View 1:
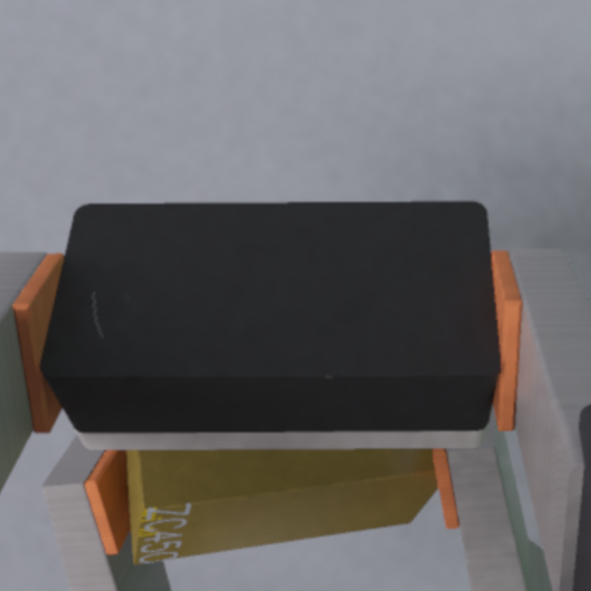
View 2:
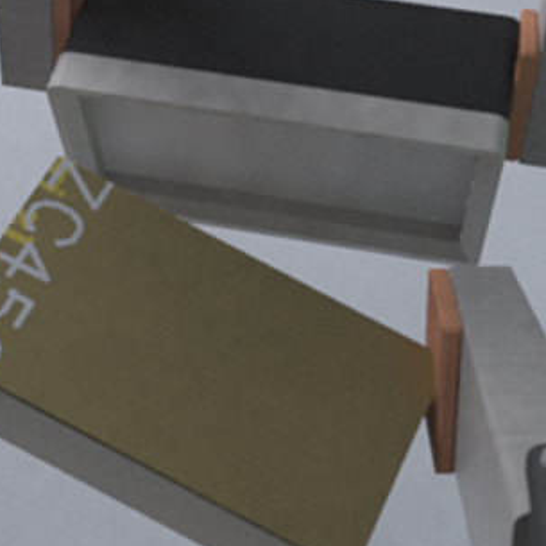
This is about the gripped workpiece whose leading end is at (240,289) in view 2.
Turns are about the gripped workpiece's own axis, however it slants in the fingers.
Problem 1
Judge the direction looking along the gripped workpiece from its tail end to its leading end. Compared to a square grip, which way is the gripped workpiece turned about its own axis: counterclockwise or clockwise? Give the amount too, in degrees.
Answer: clockwise, 12°
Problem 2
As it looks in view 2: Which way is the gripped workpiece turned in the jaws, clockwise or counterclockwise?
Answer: clockwise
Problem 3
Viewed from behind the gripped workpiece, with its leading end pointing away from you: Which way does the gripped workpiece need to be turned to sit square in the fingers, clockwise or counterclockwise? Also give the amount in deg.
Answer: counterclockwise, 12°
